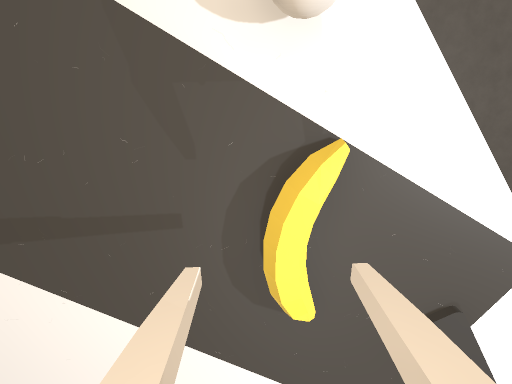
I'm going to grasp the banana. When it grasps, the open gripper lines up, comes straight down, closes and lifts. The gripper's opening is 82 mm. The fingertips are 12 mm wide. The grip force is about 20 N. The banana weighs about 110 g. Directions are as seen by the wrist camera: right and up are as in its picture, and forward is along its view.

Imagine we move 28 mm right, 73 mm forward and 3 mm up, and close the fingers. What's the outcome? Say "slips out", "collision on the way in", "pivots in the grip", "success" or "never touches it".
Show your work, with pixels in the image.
Open fingertips: (254, 242) and (352, 240)
Their height above the table: 10 mm
Way in: clear.
The fingers overlap it by 21 mm from their tips.
Width at the pads: 36 mm
Once gripped, the pads press on it about 5° from head-on.
Weight: about 110 g
Center of mass: (295, 243), 9 mm horizontally from the middle of where it's gripped
The pads can hold that.
Answer: success

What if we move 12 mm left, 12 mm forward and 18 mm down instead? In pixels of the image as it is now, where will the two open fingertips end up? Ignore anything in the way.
(185, 298) and (323, 294)

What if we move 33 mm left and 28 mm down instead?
(141, 327) and (291, 323)

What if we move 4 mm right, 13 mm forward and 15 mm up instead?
(211, 242) and (349, 238)

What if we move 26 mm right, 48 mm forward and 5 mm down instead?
(250, 260) and (362, 257)
